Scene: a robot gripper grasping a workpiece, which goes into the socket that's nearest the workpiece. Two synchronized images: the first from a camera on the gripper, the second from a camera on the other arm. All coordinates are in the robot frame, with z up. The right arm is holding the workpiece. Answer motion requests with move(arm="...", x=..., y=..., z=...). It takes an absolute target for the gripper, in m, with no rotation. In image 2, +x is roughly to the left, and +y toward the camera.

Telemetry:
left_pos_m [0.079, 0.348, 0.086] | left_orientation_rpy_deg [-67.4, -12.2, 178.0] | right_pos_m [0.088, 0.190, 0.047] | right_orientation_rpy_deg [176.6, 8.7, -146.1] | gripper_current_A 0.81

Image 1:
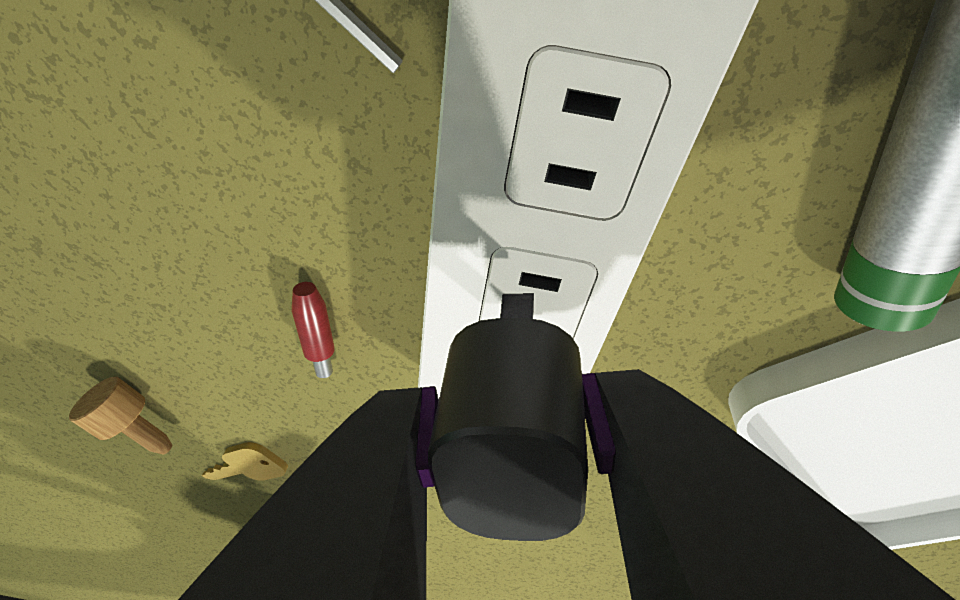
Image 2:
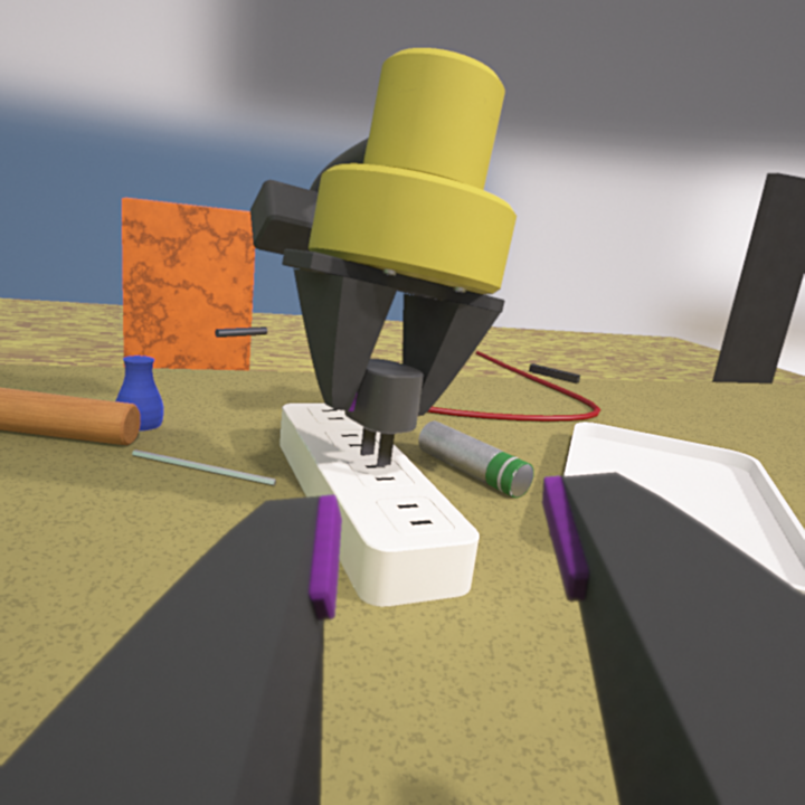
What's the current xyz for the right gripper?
[0.088, 0.190, 0.047]

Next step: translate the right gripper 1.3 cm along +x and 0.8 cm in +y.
move(arm="right", x=0.101, y=0.198, z=0.047)

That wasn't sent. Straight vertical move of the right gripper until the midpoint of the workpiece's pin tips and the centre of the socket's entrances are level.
move(arm="right", x=0.088, y=0.190, z=0.042)
